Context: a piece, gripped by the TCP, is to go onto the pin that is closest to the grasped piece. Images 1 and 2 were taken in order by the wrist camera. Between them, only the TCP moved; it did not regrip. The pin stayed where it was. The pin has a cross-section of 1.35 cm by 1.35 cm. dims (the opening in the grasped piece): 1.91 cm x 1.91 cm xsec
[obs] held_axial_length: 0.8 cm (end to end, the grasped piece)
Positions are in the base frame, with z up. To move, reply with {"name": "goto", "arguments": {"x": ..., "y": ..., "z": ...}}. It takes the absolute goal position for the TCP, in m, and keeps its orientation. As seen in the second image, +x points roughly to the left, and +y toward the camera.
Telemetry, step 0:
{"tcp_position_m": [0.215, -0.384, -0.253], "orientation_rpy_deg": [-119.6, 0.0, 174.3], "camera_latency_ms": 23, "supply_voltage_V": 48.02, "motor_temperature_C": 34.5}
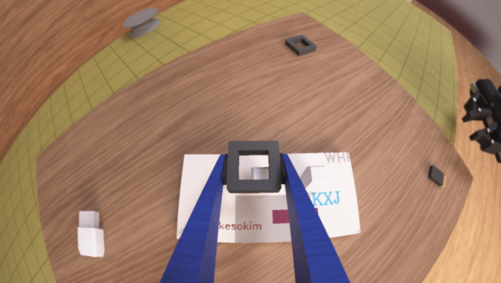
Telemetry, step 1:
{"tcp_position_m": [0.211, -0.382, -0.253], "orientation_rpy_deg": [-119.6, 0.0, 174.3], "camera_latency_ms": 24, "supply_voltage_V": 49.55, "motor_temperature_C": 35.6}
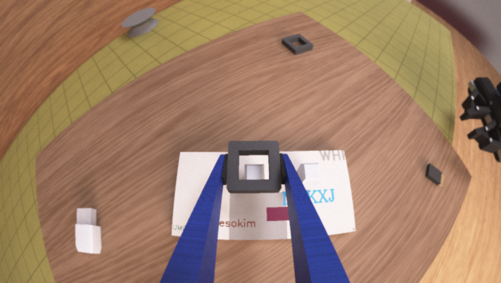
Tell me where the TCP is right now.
[0.211, -0.382, -0.253]
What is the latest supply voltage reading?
49.55 V
